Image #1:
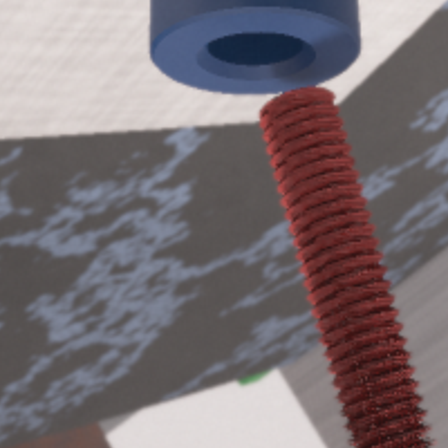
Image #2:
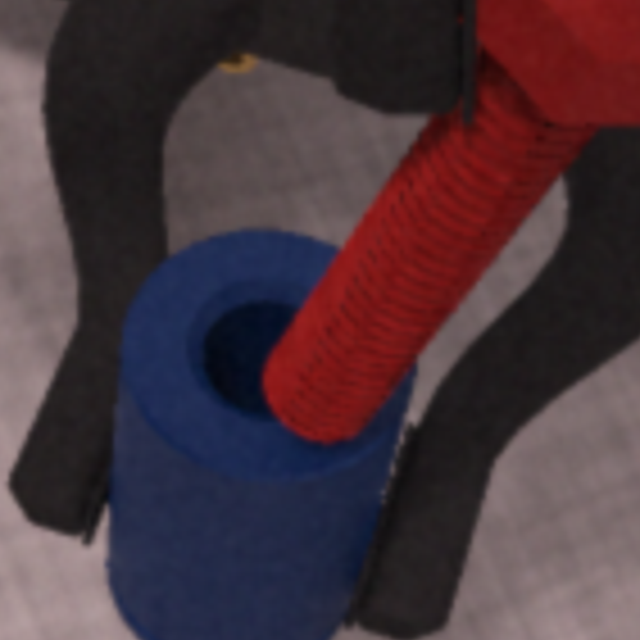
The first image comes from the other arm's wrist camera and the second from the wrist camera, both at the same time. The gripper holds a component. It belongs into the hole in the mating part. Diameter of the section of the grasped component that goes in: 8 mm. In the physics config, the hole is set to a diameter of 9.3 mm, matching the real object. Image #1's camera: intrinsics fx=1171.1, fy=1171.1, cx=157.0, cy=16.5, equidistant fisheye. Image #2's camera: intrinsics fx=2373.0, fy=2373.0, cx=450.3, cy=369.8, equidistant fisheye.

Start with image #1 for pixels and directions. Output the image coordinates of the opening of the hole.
[255, 57]
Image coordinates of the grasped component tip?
[295, 103]
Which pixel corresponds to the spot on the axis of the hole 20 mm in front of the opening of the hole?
[260, 262]
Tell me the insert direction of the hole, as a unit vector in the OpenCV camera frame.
[0.01, -0.90, 0.43]
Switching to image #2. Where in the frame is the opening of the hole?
[270, 349]
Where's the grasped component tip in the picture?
[317, 391]
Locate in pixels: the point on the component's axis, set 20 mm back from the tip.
[430, 235]
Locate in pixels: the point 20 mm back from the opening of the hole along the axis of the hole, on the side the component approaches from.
[301, 178]
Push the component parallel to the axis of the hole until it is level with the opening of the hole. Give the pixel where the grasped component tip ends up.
[312, 414]
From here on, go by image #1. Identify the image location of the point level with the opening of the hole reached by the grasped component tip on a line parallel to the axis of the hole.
[294, 73]
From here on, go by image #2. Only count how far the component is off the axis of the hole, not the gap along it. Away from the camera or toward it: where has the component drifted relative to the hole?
Toward it
